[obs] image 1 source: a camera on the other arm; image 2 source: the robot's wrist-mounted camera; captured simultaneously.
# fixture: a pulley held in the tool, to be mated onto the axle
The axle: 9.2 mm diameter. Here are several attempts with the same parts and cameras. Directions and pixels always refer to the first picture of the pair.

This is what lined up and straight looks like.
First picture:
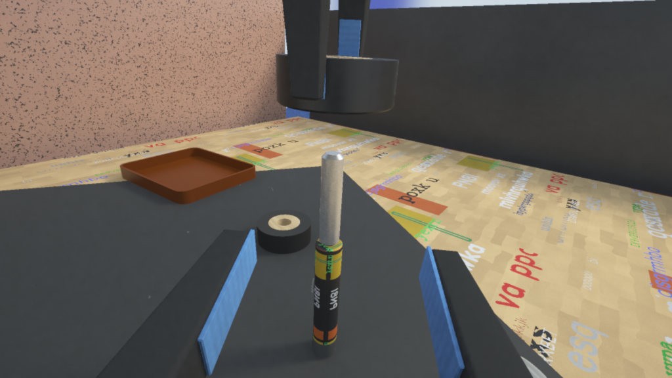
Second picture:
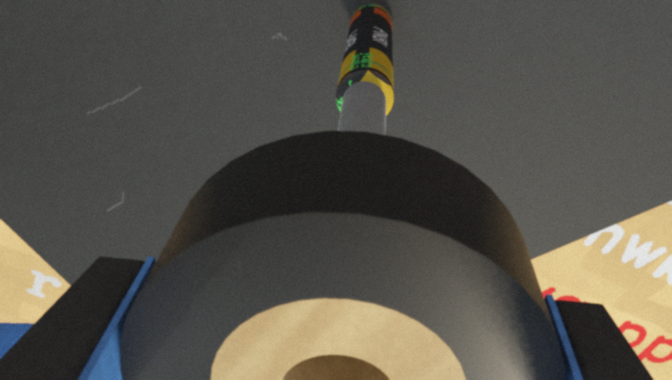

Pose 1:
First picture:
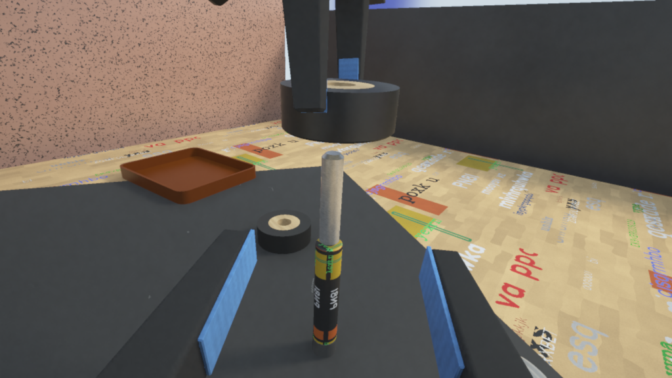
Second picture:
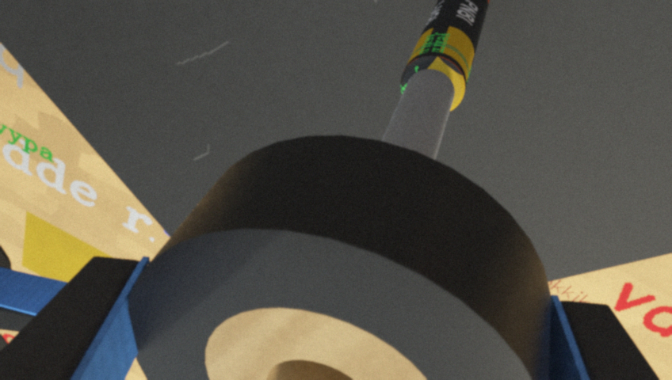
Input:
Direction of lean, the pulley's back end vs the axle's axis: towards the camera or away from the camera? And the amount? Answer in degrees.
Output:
Towards, 1 degree
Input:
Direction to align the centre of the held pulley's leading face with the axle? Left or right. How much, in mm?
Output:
Left, 1.6 mm
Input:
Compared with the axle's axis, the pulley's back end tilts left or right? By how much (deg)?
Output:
0 degrees
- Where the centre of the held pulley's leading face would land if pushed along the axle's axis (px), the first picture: [336, 153]
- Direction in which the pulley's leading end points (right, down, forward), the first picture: [-0.04, 0.91, 0.41]

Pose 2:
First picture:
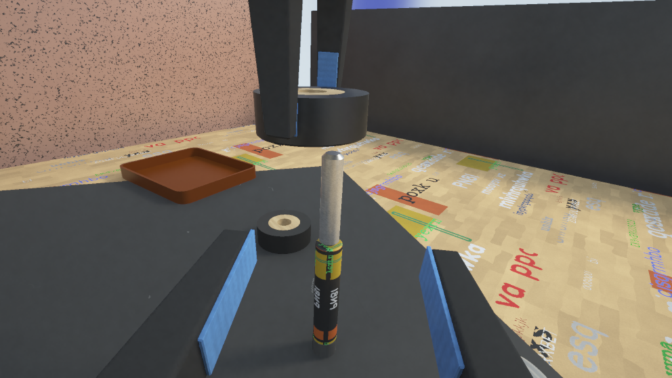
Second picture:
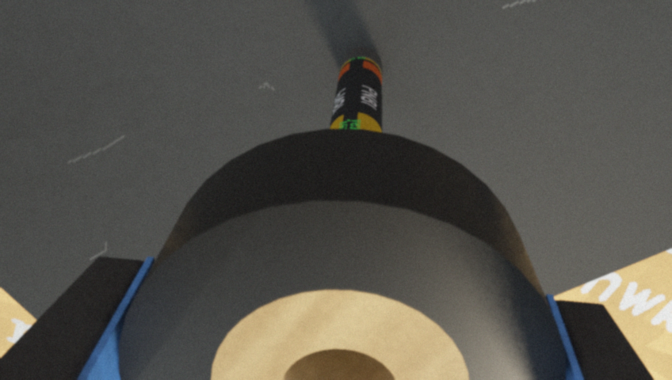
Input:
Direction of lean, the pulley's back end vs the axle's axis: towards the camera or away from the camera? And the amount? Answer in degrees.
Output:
Away, 1 degree
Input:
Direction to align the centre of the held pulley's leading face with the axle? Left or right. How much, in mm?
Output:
Right, 8.8 mm
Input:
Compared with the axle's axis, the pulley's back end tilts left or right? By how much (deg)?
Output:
Left, 1 degree
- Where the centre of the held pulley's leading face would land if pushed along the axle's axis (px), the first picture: [311, 149]
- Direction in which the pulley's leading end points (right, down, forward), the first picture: [-0.02, 0.92, 0.38]

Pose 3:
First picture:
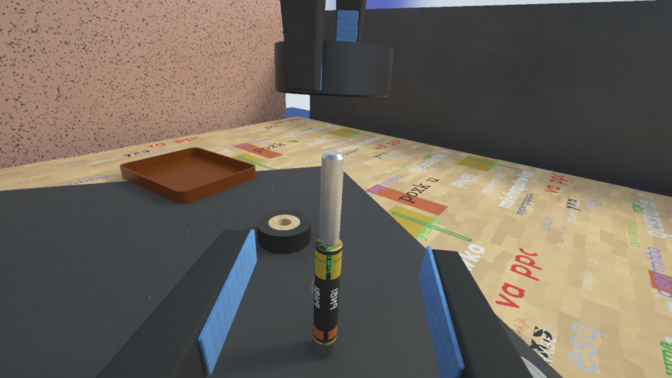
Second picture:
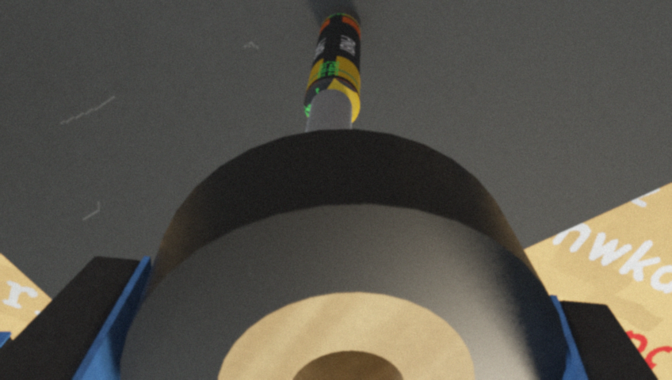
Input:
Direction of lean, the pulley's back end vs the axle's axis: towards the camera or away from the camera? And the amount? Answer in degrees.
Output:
Away, 5 degrees
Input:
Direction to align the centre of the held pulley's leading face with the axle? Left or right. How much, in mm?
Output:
Right, 1.4 mm
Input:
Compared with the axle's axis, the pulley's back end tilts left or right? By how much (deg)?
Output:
0 degrees
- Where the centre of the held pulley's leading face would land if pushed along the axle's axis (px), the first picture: [329, 149]
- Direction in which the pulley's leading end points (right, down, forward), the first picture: [-0.05, 0.95, 0.31]

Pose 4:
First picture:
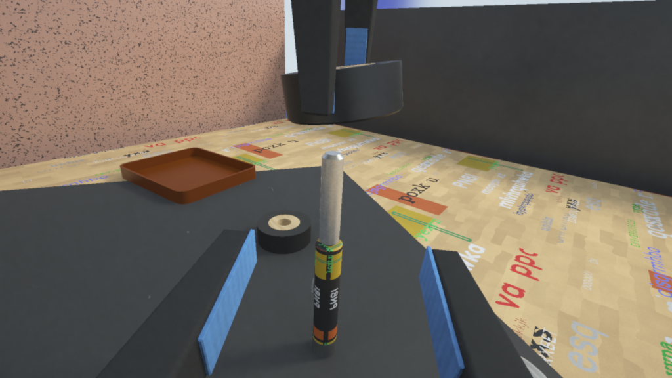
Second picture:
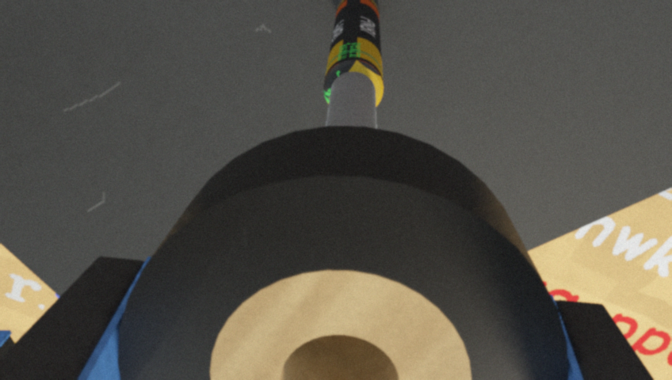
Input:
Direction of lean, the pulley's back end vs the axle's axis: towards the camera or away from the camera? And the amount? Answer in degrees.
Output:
Away, 2 degrees
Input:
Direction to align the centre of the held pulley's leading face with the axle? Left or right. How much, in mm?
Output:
Left, 3.8 mm
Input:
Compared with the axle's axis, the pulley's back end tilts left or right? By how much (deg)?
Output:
Left, 9 degrees
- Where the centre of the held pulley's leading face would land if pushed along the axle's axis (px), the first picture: [342, 153]
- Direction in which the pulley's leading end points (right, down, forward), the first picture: [0.11, 0.92, 0.37]
